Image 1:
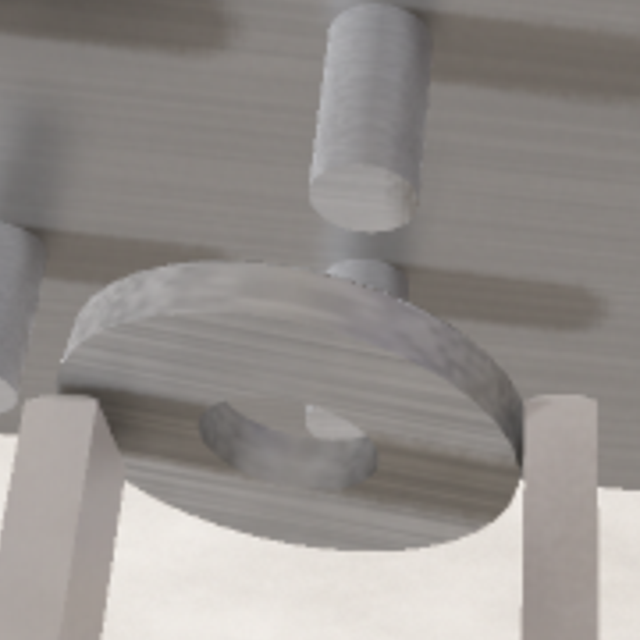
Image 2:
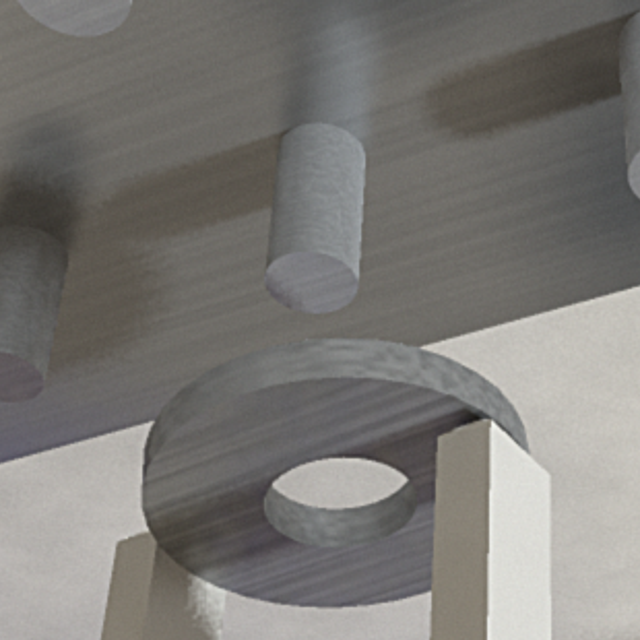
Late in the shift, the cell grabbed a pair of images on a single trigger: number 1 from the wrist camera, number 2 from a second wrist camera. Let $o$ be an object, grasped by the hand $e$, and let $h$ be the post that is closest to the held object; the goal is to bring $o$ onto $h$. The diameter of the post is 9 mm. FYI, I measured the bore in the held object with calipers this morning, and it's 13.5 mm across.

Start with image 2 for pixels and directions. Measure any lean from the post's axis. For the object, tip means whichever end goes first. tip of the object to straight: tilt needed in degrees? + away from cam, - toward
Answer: -4.1°

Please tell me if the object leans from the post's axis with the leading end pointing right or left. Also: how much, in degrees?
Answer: 4.7 deg left

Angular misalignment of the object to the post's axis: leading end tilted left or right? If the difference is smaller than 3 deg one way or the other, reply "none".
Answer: Left
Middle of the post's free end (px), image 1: [363, 199]
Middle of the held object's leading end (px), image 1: [301, 393]
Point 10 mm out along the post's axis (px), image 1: [352, 299]
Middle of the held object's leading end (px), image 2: [339, 464]
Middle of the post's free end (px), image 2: [311, 283]
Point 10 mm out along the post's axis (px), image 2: [304, 365]
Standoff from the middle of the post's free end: 20.5 mm
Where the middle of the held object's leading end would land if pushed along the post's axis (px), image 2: [350, 290]
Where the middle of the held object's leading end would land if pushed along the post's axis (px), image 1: [328, 176]

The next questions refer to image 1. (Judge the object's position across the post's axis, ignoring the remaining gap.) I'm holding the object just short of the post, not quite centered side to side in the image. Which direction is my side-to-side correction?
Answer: Rightward.

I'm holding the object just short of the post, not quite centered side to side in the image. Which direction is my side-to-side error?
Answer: Leftward.
